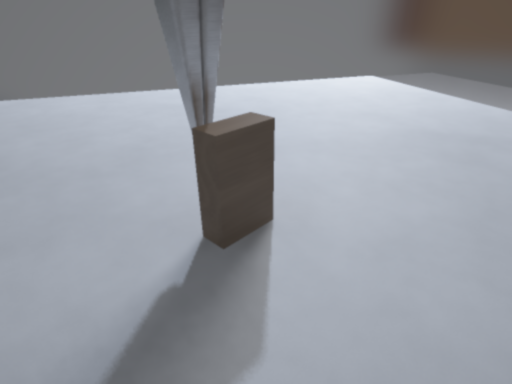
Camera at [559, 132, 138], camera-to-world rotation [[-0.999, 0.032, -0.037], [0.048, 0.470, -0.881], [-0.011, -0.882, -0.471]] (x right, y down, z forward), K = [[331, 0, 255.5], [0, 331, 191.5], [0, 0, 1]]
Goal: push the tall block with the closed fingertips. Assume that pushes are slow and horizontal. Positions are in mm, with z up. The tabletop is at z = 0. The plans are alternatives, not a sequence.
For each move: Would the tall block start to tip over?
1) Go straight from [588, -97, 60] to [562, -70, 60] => Yes.
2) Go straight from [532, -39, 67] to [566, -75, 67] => Yes.
